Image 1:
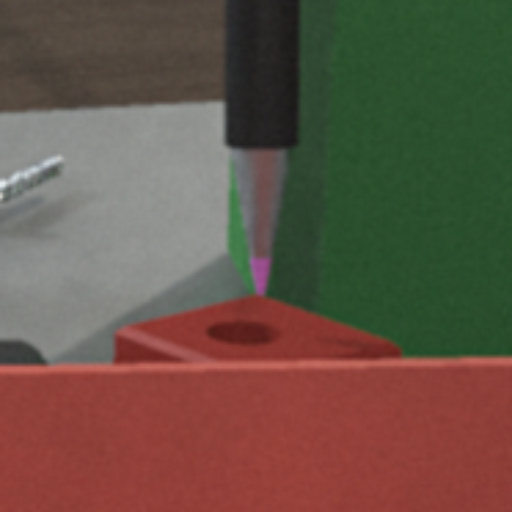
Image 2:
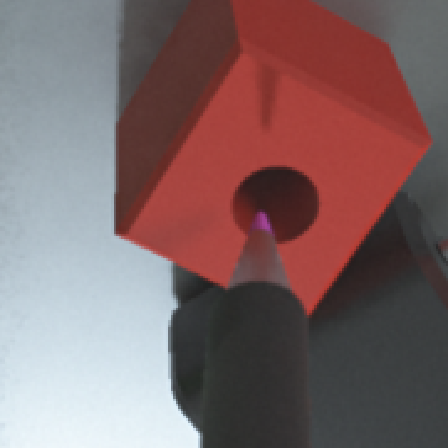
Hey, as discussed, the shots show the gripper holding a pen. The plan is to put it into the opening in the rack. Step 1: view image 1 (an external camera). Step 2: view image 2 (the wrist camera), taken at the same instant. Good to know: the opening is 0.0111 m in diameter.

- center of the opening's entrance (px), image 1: (244, 333)
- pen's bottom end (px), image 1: (260, 293)
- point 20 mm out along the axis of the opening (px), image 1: (250, 196)
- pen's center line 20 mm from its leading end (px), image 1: (261, 153)
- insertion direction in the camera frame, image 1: [-0.03, 0.90, 0.43]
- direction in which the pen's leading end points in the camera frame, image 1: [0.00, 0.94, 0.33]
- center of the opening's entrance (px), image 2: (275, 205)
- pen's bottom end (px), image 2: (260, 215)
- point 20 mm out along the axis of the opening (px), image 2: (292, 288)
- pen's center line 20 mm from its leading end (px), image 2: (258, 313)
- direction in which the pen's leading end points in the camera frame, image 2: [0.00, -0.52, 0.85]
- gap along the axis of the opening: 5 mm
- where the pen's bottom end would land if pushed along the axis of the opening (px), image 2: (257, 195)
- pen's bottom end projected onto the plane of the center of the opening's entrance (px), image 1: (259, 329)
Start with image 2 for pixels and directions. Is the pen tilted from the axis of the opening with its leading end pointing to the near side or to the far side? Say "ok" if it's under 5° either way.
ok
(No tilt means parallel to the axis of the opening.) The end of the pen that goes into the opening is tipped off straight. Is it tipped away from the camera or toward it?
toward
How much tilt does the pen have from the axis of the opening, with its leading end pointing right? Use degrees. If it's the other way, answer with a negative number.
6
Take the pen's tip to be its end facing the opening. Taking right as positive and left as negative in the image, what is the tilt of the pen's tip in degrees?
6°
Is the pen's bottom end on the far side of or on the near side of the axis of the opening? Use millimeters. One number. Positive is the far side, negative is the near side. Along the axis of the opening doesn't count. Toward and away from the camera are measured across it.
-2
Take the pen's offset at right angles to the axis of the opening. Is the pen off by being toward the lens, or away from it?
Toward the lens, 2 mm.
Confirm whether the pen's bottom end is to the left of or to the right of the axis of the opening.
left
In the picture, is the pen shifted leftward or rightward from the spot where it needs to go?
It's shifted leftward.
